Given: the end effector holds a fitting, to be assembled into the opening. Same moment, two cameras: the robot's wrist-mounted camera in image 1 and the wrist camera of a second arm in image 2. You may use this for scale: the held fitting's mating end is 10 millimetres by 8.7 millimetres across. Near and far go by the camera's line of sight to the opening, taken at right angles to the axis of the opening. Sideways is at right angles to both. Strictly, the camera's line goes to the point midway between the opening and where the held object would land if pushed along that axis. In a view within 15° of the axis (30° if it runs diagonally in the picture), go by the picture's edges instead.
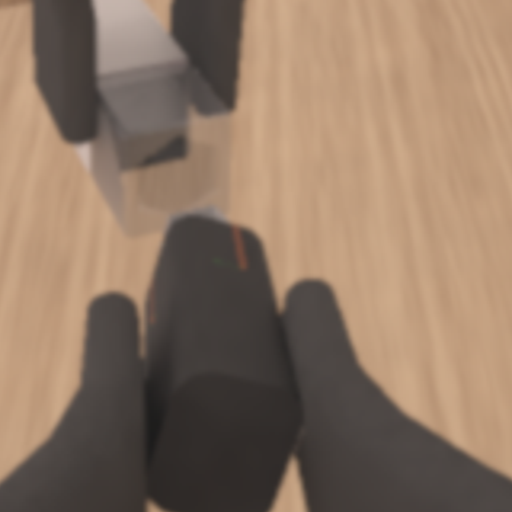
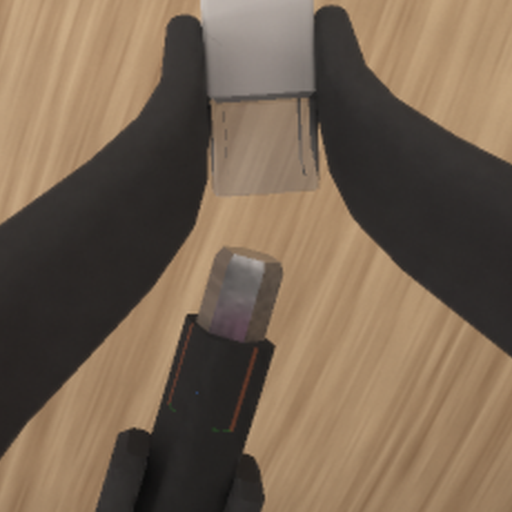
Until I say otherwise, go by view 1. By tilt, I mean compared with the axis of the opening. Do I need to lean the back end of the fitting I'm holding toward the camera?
No.
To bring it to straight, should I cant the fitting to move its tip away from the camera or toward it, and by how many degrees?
Tip toward the camera, 24.5°
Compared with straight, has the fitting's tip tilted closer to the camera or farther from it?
Farther from the camera.
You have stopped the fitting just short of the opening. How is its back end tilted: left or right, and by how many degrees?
Left, 8.3°
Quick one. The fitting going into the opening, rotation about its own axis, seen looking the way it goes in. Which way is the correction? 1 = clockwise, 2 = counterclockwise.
2
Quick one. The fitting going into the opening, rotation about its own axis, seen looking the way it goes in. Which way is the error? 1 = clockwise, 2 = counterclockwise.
1
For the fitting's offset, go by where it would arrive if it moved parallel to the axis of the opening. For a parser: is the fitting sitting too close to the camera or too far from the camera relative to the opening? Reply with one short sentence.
It is too close to the camera.
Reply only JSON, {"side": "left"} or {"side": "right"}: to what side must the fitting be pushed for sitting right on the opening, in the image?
{"side": "right"}
